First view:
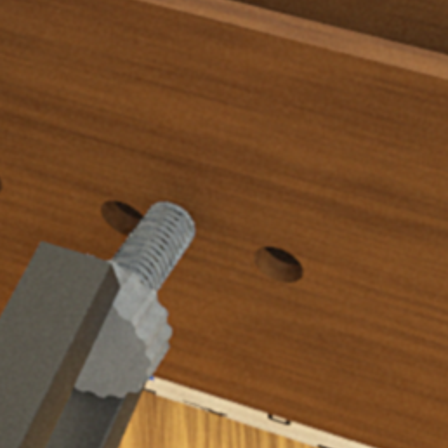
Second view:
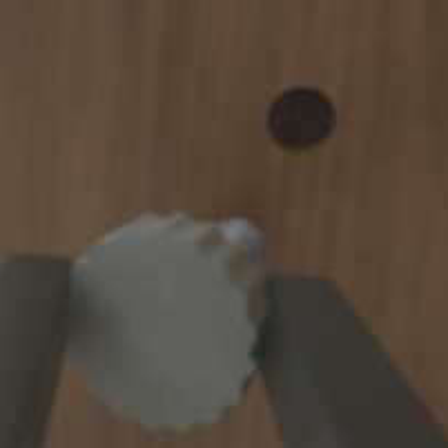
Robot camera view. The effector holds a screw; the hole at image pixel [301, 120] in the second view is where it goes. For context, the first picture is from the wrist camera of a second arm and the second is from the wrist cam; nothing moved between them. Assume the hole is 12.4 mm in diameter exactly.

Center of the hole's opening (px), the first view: (278, 265)
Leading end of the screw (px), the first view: (171, 223)
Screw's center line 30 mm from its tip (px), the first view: (113, 304)
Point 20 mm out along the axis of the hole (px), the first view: (247, 332)
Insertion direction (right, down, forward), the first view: [0.34, -0.81, 0.47]
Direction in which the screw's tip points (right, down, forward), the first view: [0.33, -0.68, 0.66]
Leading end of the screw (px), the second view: (237, 249)
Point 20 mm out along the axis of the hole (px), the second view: (306, 139)
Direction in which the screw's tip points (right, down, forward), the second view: [0.40, -0.15, 0.90]
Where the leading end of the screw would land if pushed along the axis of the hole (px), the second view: (238, 242)
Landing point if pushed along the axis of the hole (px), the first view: (178, 210)

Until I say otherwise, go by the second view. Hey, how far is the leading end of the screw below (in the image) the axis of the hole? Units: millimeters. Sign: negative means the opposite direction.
+23.5

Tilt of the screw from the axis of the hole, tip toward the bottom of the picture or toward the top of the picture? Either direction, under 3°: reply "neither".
neither

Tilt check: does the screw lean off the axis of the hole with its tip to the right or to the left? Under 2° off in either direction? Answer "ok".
Right

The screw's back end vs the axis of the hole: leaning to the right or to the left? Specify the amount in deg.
Left, 13°

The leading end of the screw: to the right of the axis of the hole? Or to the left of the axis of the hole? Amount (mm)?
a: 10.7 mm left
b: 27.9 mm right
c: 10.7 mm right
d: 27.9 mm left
a

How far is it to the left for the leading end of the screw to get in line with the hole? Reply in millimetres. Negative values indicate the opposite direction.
-10.7
